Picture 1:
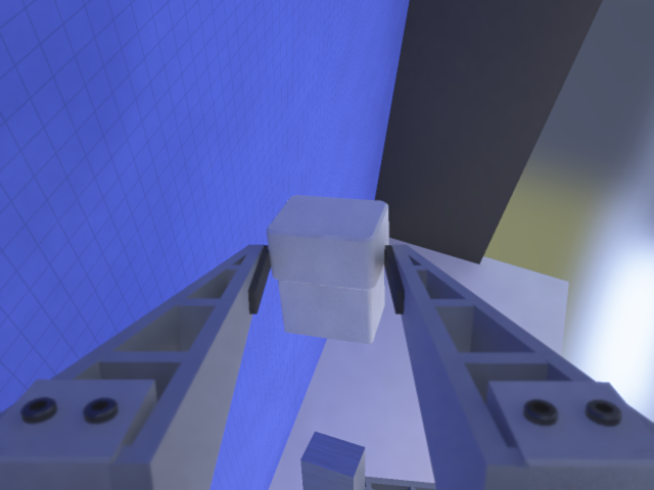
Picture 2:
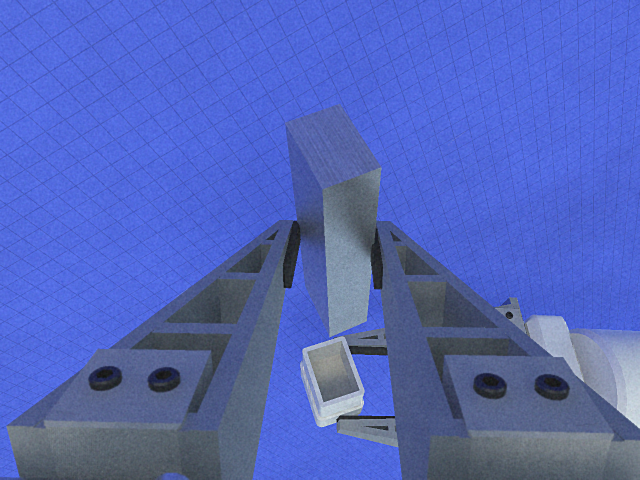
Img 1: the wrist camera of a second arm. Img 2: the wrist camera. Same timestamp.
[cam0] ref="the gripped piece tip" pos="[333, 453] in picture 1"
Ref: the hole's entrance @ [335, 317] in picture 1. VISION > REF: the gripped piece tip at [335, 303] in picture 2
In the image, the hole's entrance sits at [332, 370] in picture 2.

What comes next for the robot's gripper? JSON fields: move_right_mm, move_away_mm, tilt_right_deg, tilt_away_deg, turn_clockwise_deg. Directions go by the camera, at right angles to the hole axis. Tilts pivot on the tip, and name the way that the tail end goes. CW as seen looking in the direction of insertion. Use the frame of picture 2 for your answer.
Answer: {"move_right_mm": 1.9, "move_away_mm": -4.4, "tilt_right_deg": 3, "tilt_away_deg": -2, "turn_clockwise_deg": 6}

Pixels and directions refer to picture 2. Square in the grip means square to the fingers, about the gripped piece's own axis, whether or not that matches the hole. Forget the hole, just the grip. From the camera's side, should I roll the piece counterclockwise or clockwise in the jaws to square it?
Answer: clockwise

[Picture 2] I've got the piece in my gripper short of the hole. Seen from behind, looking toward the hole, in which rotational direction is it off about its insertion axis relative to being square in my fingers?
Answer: Counter-clockwise
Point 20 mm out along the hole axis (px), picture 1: [338, 362]
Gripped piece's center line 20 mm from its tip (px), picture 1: [334, 483]
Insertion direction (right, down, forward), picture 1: [-0.06, -0.86, -0.51]
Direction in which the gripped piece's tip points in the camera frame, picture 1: [-0.02, -0.83, -0.55]
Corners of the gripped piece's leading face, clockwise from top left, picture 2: [305, 286], [340, 272], [366, 321], [329, 337]
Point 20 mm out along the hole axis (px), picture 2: [334, 357]
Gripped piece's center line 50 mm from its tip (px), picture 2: [333, 229]
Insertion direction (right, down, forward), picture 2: [-0.01, 0.50, 0.87]
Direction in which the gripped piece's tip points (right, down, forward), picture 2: [0.03, 0.53, 0.85]
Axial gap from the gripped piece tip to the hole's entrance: 69.3 mm
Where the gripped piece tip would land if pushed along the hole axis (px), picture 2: [329, 361]
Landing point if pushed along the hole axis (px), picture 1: [321, 315]

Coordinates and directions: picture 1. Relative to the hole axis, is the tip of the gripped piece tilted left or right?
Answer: Right
